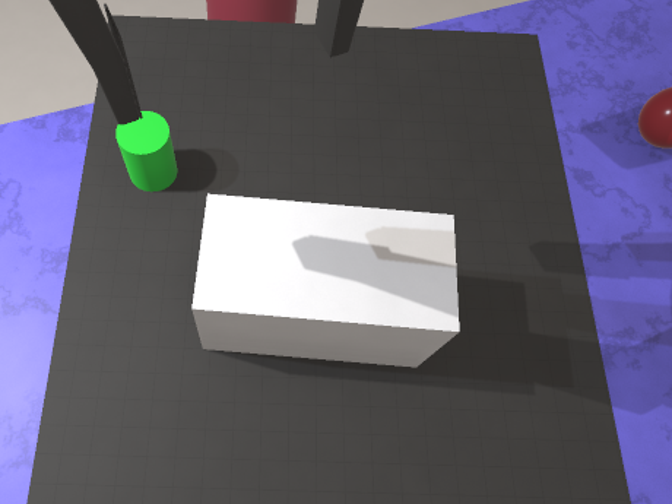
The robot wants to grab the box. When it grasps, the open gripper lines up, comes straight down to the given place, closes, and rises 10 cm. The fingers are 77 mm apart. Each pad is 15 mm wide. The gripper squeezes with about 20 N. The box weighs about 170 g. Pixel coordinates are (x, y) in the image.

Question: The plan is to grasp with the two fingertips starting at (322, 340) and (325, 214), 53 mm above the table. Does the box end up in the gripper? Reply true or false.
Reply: true
